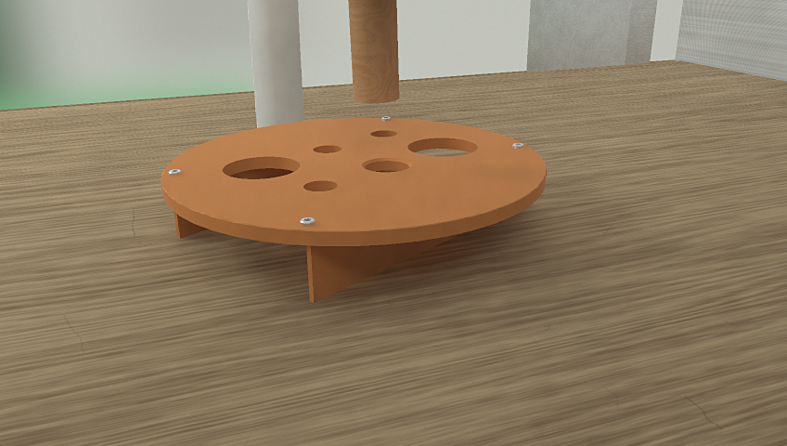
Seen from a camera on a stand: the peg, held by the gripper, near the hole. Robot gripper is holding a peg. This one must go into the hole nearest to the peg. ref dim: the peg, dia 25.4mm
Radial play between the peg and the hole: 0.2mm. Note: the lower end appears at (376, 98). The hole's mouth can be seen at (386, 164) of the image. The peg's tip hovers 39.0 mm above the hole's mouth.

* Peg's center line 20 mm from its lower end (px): (375, 61)
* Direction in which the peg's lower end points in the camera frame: [0.03, 0.92, 0.40]
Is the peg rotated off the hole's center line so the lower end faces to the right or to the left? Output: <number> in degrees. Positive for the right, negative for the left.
1
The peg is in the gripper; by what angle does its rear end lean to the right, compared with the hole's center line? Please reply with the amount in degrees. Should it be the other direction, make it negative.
-1
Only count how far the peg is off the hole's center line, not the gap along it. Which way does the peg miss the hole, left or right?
left
